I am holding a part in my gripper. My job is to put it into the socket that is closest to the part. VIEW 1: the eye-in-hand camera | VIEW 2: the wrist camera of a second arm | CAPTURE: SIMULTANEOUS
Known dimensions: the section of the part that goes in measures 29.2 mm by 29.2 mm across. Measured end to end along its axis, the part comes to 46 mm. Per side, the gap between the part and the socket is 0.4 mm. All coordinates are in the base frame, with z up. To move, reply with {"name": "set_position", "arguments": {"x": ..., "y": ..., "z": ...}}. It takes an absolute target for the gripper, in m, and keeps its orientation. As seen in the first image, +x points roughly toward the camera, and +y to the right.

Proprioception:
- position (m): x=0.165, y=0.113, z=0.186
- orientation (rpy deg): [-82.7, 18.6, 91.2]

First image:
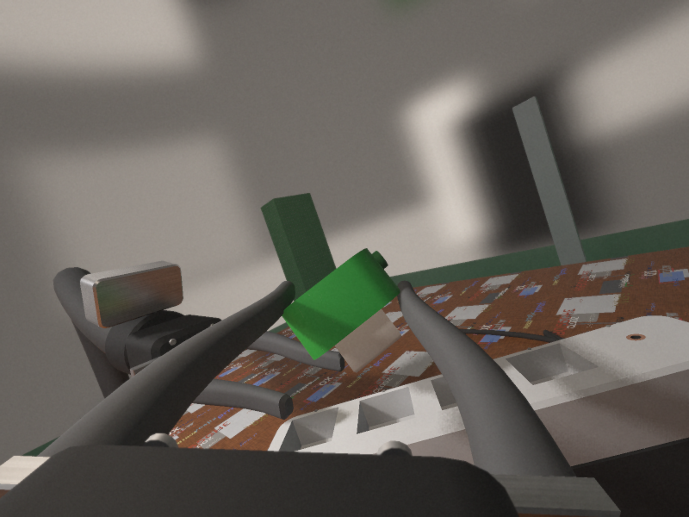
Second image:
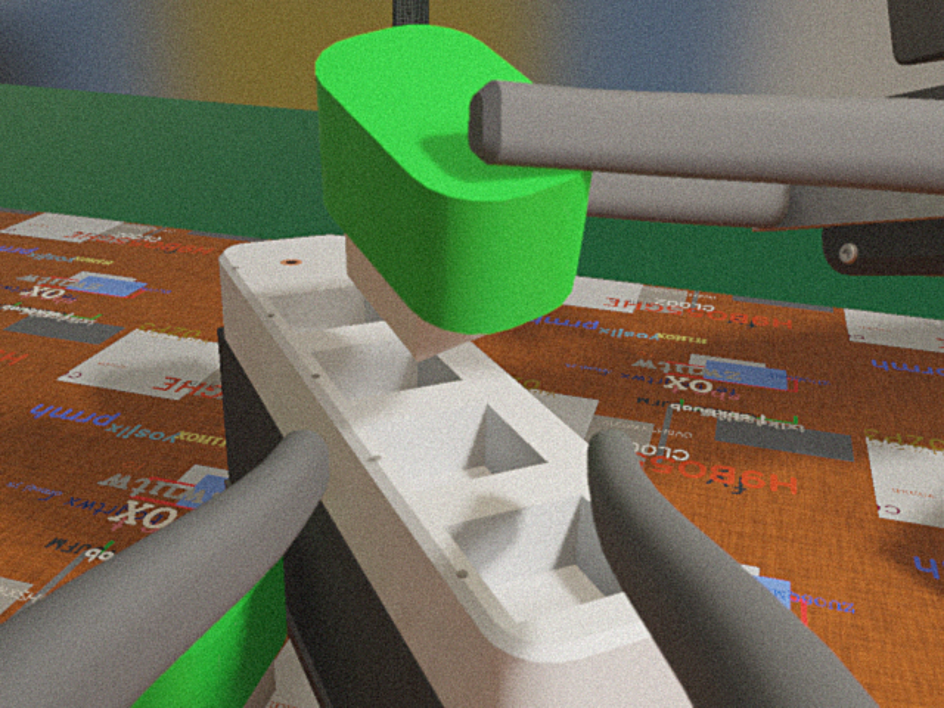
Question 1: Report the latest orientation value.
[-82.7, 18.6, 91.2]
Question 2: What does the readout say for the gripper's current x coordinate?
0.165 m
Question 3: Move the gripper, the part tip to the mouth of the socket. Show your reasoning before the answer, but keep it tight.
Now at x=0.165, y=0.113, z=0.186
Move by x=0.001, y=-0.007, z=-0.031
x: 0.165 + 0.001 = 0.166
y: 0.113 - 0.007 = 0.106
z: 0.186 - 0.031 = 0.155
Answer: {"name": "set_position", "arguments": {"x": 0.166, "y": 0.106, "z": 0.155}}
